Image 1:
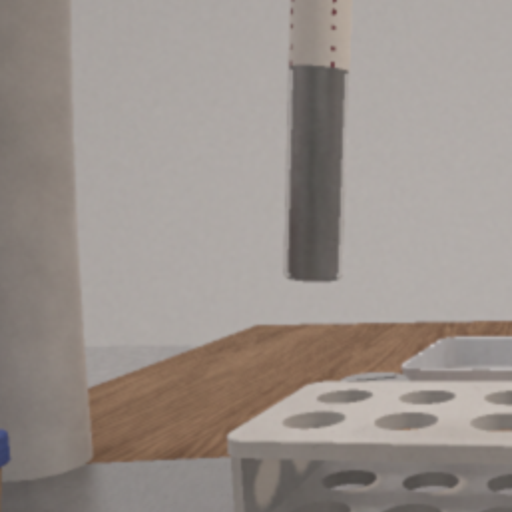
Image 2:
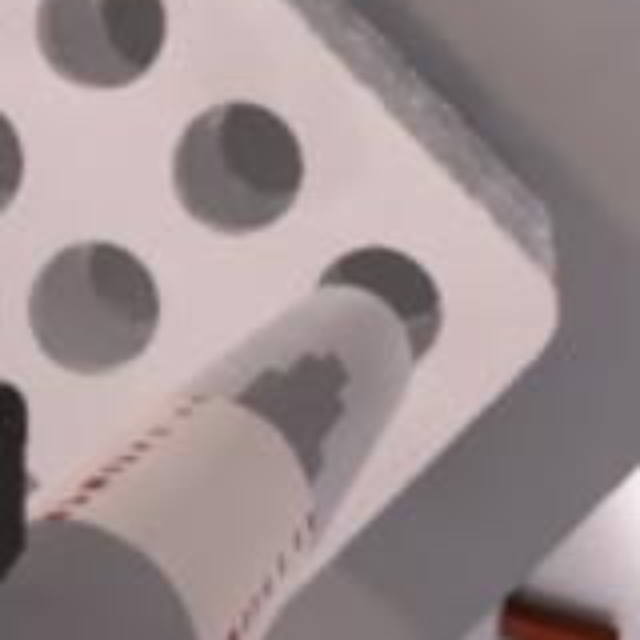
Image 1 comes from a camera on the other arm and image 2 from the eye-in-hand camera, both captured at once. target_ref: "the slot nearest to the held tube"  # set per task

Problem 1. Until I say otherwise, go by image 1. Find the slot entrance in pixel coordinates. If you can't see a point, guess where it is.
[314, 419]

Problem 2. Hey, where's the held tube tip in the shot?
[313, 278]

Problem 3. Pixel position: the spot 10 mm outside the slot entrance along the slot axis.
[312, 386]

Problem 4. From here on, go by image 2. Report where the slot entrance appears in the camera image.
[375, 314]

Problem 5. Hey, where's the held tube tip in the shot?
[339, 360]

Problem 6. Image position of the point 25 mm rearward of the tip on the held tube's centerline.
[293, 412]

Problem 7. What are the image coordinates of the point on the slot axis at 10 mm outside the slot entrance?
[367, 333]

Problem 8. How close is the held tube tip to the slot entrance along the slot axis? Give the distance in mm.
43 mm

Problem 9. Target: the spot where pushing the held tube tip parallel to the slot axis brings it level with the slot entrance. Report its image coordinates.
[378, 274]

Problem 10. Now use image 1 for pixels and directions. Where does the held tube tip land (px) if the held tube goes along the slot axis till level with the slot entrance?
[321, 423]

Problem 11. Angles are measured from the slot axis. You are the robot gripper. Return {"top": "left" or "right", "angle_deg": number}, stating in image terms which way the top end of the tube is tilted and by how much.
{"top": "right", "angle_deg": 4.7}

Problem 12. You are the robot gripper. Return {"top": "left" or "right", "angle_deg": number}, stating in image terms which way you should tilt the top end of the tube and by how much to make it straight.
{"top": "left", "angle_deg": 4.7}

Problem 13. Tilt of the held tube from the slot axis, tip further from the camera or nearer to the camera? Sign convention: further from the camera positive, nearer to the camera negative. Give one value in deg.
3.4

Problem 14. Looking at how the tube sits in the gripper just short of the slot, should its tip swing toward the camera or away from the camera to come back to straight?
Its tip should swing 3.4° toward the camera.

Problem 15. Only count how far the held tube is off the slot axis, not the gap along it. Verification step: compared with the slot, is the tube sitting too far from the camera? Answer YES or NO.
NO

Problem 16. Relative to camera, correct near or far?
Far

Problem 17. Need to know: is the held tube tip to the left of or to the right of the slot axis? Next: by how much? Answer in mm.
2 mm right
